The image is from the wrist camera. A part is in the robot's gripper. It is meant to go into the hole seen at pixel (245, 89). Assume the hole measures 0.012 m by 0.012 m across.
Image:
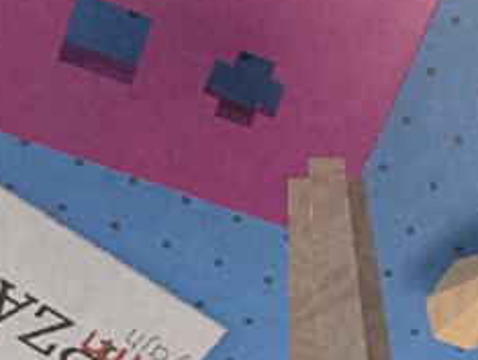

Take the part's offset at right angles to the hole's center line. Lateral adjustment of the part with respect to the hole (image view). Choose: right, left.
Left

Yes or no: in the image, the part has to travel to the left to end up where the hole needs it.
Yes

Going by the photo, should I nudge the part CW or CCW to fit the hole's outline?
Nudge it 22° CW.

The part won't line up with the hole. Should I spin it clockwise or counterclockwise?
Spin it 22° clockwise.

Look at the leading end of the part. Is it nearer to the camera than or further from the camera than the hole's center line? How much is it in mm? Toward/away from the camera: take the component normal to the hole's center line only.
3.2 mm further

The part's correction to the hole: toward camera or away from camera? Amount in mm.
Toward camera, 3.2 mm.

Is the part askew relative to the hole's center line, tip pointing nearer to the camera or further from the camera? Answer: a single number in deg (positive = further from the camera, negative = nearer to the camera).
5

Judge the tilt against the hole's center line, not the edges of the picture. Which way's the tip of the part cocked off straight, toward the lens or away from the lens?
Away

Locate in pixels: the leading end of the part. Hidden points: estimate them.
(326, 192)

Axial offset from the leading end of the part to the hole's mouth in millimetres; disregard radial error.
26.2 mm

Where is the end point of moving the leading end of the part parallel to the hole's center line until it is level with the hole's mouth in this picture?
(326, 113)
